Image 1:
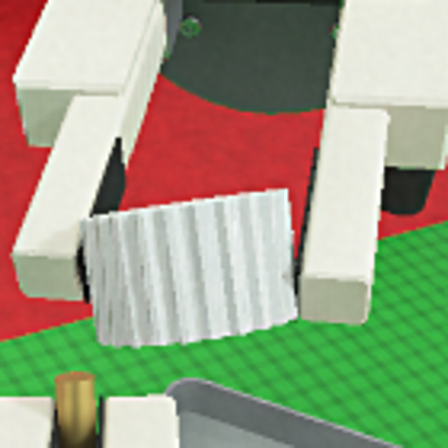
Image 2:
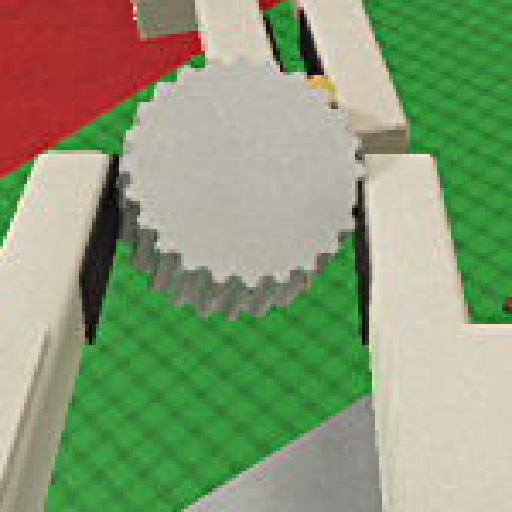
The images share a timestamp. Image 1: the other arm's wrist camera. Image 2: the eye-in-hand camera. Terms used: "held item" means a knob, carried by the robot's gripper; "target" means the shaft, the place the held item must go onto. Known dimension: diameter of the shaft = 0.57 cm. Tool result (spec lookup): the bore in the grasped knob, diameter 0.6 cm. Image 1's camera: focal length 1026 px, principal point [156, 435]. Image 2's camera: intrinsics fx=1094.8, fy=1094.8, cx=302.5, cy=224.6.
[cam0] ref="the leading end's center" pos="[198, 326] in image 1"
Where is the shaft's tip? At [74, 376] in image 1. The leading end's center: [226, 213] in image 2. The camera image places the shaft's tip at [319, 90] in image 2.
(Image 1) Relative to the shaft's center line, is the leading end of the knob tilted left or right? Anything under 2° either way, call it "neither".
right
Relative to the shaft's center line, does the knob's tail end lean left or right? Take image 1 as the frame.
left
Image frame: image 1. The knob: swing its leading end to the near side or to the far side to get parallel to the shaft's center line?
far side
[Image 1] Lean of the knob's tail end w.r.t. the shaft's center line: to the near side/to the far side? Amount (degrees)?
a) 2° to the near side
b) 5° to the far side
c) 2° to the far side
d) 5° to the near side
b
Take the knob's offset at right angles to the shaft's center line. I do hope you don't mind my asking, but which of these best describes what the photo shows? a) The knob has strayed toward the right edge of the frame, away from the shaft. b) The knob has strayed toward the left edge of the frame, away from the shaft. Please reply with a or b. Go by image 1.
a
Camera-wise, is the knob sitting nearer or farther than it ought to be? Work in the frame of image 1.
farther
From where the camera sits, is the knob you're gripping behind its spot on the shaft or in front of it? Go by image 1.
Behind
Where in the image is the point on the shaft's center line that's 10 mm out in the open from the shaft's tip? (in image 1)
[70, 308]
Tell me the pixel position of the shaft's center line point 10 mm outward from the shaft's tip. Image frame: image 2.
[324, 58]
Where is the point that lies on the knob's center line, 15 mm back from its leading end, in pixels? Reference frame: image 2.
[241, 178]
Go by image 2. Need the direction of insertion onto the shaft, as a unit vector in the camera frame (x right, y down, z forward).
[-0.08, 0.38, 0.92]
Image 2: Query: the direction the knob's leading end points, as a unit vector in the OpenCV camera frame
[-0.20, 0.31, 0.93]
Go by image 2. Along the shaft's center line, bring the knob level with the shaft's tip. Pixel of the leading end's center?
[226, 220]
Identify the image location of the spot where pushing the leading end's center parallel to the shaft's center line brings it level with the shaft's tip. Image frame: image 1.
[198, 341]
